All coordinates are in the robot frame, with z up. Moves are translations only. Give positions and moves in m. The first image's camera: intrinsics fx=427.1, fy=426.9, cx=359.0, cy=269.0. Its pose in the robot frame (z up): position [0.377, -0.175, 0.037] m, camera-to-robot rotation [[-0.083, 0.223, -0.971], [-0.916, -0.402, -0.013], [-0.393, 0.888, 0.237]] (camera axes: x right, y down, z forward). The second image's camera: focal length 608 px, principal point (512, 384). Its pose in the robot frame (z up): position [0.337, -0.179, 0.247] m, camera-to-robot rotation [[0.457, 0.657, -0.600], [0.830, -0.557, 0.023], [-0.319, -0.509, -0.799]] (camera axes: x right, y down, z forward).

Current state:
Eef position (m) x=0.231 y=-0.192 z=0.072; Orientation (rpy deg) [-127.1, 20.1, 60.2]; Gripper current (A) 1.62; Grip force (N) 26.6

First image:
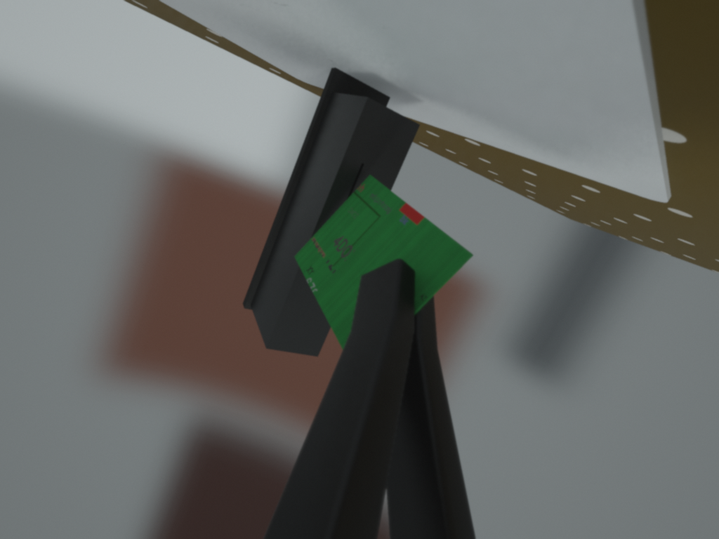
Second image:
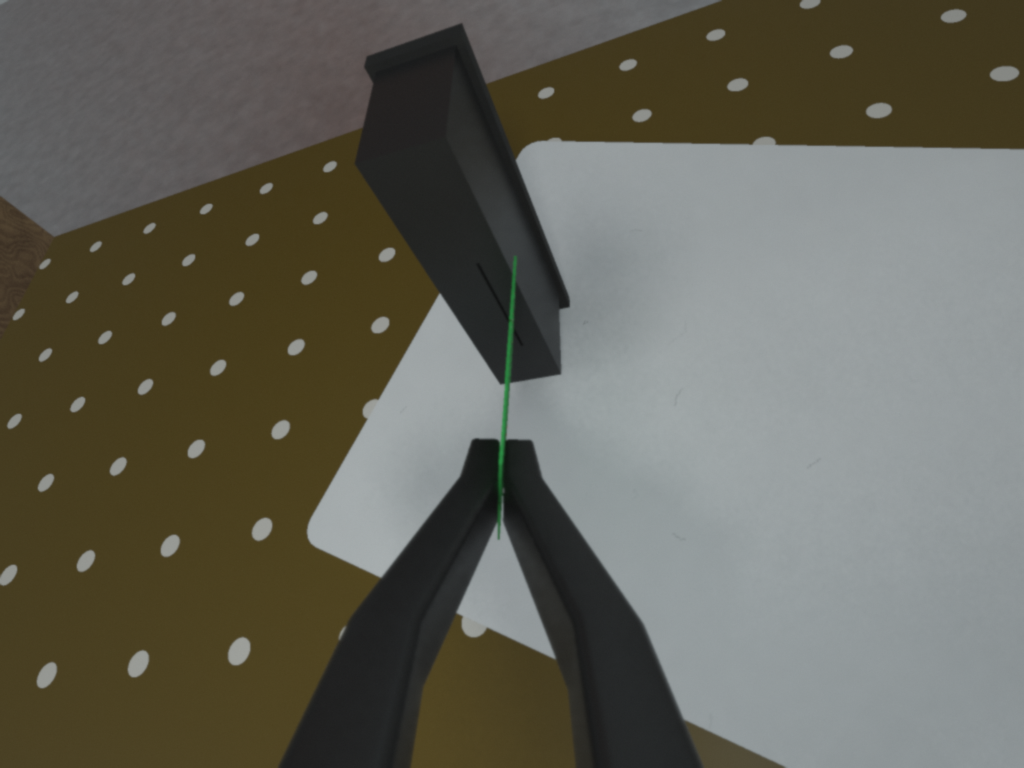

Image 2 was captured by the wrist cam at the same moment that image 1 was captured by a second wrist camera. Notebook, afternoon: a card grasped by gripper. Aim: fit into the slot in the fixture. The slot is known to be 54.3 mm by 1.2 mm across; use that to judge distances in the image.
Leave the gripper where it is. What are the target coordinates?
x=0.231 y=-0.192 z=0.072

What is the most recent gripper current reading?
1.62 A
